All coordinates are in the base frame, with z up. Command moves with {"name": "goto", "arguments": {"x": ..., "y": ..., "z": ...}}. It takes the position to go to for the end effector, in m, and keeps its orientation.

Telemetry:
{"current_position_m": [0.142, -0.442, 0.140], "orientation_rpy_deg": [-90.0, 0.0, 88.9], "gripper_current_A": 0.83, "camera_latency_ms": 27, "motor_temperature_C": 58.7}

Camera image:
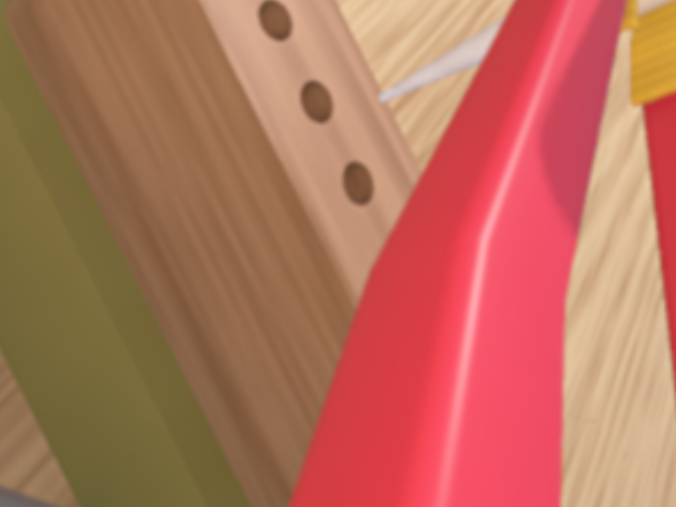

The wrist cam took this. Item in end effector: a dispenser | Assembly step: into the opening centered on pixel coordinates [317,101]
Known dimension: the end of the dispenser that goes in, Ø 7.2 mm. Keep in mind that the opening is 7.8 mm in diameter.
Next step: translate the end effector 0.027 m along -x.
{"name": "goto", "arguments": {"x": 0.115, "y": -0.442, "z": 0.140}}
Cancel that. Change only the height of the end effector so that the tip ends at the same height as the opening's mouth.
{"name": "goto", "arguments": {"x": 0.142, "y": -0.442, "z": 0.123}}
